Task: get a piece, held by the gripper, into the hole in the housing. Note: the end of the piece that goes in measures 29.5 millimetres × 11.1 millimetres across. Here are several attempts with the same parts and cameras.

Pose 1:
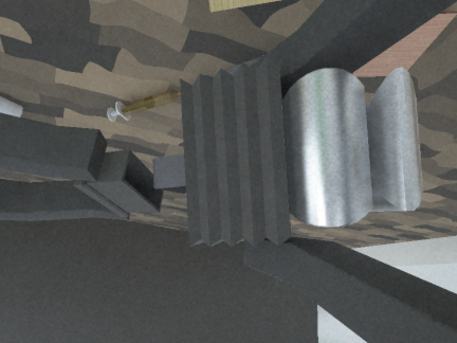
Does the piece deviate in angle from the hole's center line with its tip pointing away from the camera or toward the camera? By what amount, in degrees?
6° toward

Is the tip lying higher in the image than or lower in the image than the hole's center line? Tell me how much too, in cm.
0.17 cm higher

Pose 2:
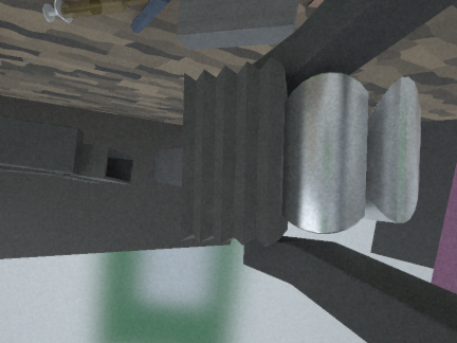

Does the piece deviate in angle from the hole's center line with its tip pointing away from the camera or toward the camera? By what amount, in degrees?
9° away

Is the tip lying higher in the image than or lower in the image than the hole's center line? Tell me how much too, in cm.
0.08 cm higher

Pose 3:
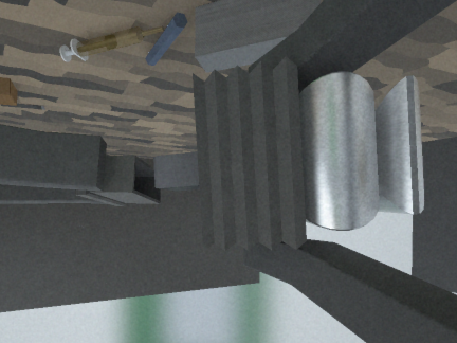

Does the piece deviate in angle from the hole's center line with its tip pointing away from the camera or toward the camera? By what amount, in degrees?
5° toward

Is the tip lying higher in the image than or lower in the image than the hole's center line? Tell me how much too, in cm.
0.26 cm higher

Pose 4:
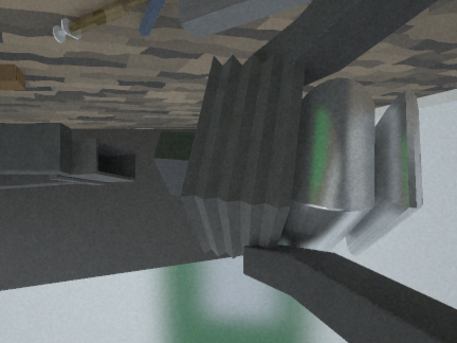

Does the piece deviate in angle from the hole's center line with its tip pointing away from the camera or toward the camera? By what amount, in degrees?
6° toward

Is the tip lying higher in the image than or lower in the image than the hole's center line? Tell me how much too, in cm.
0.28 cm lower

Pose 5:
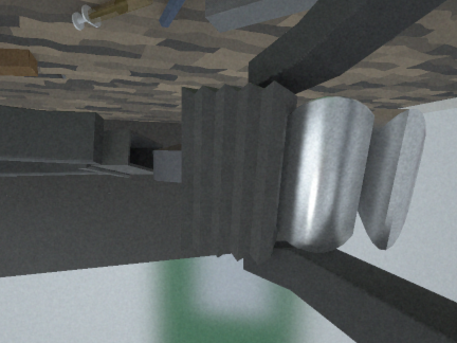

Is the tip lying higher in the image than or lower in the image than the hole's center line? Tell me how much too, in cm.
0.23 cm lower

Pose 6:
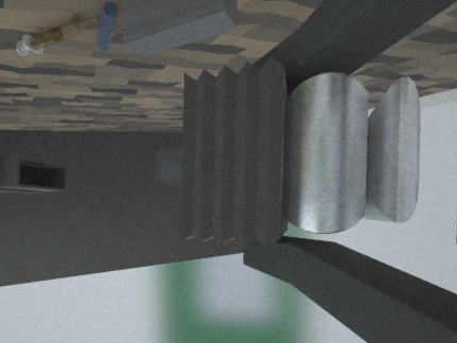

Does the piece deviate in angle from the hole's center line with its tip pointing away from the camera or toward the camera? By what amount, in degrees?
0°

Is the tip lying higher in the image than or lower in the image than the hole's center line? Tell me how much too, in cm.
0.00 cm

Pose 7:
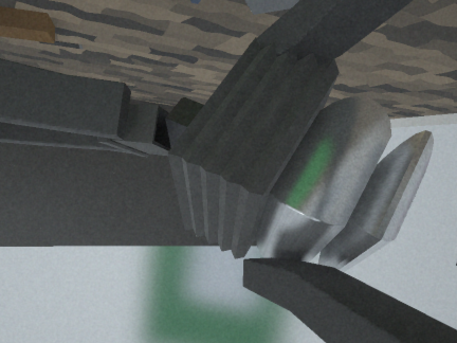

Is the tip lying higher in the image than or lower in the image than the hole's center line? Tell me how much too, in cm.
0.06 cm higher

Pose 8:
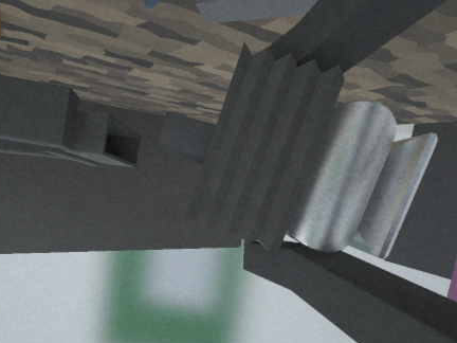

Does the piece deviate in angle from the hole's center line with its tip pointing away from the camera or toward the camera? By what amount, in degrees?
7° toward

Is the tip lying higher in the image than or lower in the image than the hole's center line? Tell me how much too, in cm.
0.50 cm higher
